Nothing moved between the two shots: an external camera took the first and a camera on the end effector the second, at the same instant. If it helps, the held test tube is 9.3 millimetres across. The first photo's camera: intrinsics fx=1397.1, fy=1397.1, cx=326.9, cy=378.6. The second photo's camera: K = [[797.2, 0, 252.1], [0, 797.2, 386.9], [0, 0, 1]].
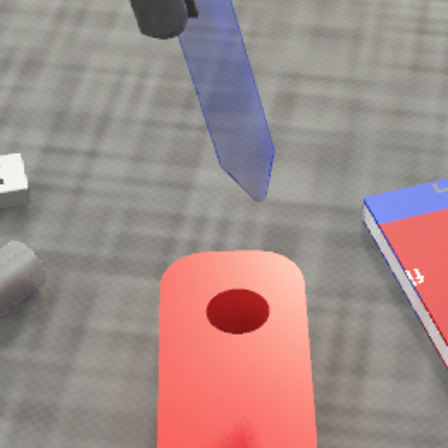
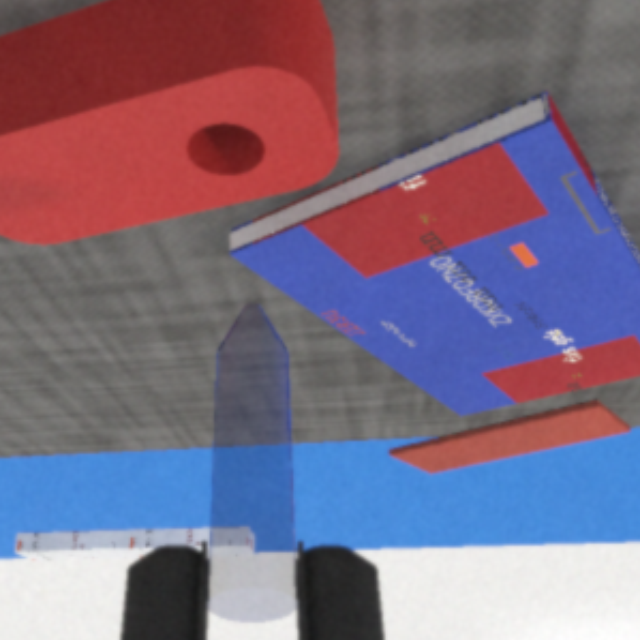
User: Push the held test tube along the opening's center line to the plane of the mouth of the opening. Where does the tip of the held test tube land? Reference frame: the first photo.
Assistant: (261, 299)
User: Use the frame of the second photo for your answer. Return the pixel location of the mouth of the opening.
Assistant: (225, 150)
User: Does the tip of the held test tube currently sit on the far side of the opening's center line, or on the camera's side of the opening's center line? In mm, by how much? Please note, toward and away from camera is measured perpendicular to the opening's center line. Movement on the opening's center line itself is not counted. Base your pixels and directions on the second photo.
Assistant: Far side, 2.9 mm
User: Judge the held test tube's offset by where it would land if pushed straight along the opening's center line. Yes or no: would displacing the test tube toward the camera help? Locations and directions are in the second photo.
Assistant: Yes
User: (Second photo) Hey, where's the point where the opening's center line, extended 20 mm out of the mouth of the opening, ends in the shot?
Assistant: (222, 270)
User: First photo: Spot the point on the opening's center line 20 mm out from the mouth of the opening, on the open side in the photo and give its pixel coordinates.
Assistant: (235, 227)
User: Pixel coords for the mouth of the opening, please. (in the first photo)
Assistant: (238, 311)
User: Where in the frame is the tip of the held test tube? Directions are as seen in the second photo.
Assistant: (252, 308)
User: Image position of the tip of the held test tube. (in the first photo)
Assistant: (259, 197)
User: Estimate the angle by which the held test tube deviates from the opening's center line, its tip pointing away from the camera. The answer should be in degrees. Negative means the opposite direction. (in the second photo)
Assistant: 14
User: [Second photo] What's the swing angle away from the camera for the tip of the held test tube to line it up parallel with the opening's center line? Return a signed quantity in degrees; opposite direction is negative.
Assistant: -14
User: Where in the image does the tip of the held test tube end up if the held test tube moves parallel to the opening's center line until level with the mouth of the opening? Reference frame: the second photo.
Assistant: (253, 164)
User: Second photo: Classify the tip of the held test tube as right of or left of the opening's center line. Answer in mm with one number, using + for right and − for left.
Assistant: 4.1
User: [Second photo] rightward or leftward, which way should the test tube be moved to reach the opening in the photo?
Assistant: leftward
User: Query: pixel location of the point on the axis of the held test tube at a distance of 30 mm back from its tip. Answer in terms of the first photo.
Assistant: (211, 40)
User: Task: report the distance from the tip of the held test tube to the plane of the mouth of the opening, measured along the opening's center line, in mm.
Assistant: 24.2 mm
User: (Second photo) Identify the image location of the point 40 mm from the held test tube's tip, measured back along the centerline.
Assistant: (252, 586)
